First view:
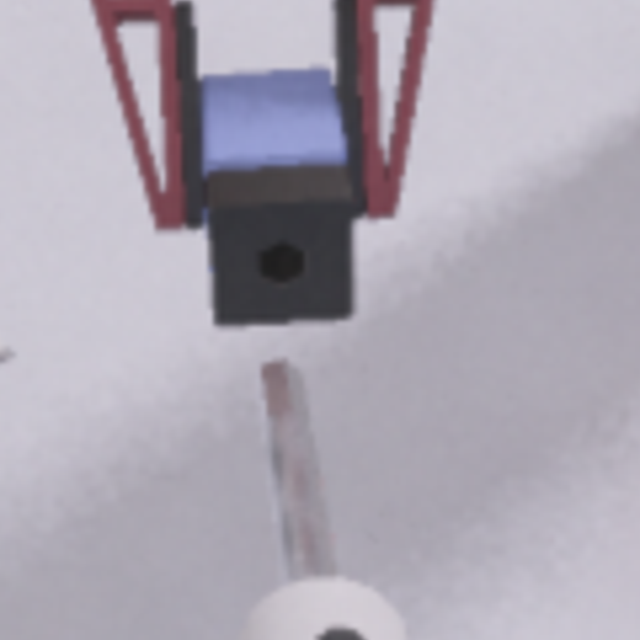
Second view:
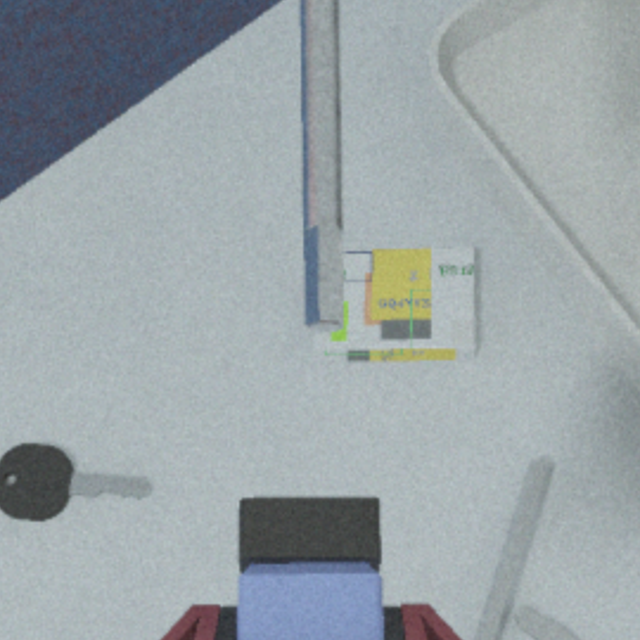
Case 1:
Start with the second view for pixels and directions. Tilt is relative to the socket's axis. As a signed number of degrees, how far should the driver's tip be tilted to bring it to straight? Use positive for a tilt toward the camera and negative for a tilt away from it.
+14°

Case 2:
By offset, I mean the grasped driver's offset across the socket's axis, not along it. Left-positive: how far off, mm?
-2 mm

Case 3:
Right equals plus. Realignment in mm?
-2 mm

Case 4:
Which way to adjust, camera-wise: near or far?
Far.

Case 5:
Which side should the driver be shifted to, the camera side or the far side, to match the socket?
The far side, 3 mm.
